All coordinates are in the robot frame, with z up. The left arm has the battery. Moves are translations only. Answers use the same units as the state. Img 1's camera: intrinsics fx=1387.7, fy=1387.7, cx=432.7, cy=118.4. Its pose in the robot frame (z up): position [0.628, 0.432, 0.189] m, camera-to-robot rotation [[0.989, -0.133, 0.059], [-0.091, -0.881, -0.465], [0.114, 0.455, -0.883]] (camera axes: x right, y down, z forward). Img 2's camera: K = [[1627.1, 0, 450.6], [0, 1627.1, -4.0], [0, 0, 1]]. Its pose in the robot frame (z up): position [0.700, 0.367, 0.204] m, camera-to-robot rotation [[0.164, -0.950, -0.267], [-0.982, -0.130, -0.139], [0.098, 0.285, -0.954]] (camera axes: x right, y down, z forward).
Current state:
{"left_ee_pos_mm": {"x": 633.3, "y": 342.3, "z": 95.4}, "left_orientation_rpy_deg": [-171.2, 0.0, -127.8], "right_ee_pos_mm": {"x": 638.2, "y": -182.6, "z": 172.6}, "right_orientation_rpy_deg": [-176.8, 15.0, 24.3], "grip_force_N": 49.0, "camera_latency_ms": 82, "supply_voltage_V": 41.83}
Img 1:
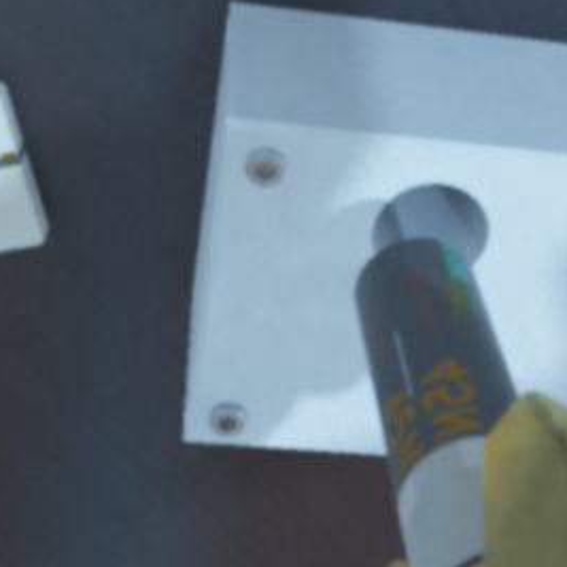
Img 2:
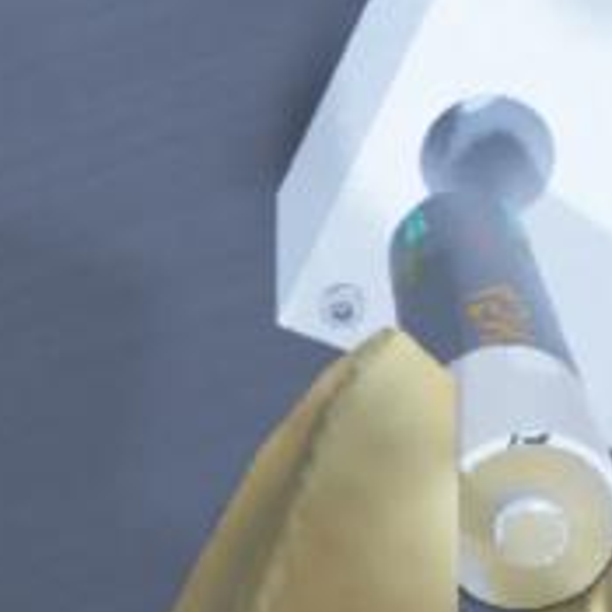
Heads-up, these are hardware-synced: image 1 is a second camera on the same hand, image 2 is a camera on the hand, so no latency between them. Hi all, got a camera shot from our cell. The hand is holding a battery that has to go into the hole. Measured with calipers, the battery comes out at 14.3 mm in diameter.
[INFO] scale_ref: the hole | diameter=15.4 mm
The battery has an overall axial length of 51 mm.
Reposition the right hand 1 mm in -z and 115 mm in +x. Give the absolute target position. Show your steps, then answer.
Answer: Now at {"x": 638.2, "y": -182.6, "z": 172.6}
Move by {"x": 115.0, "y": 0.0, "z": -1.0}
x: 638.2 + 115.0 = 753.2
y: -182.6 + 0.0 = -182.6
z: 172.6 - 1.0 = 171.6
=> {"x": 753.2, "y": -182.6, "z": 171.6}

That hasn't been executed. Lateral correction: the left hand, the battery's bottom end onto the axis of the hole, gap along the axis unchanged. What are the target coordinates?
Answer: {"x": 636.8, "y": 337.7, "z": 95.4}
